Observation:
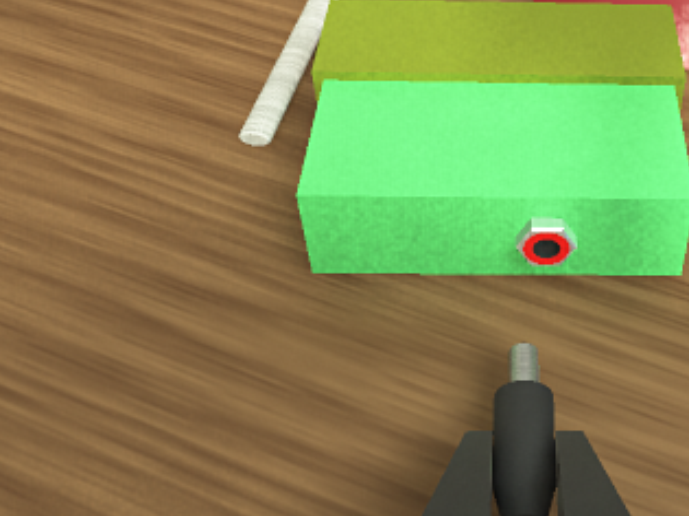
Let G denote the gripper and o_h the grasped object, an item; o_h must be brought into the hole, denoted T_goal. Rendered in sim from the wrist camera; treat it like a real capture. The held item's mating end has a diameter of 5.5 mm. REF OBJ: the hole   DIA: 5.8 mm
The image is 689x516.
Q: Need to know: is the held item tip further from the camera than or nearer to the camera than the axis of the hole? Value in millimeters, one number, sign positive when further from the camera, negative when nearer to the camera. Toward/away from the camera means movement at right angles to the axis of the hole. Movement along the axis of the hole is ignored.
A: 0.4

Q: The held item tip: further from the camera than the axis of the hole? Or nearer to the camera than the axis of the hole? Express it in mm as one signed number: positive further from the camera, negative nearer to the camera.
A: 0.4

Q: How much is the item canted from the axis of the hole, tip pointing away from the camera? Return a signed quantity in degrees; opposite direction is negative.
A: 0.0
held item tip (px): (523, 348)
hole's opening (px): (546, 248)
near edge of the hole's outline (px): (546, 239)
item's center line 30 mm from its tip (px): (524, 493)
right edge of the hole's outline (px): (560, 248)
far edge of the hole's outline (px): (546, 258)
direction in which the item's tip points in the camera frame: [-0.03, -0.71, 0.70]
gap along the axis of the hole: 25.3 mm
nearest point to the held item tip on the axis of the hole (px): (549, 347)
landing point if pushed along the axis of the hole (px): (523, 250)
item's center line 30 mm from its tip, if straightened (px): (524, 493)
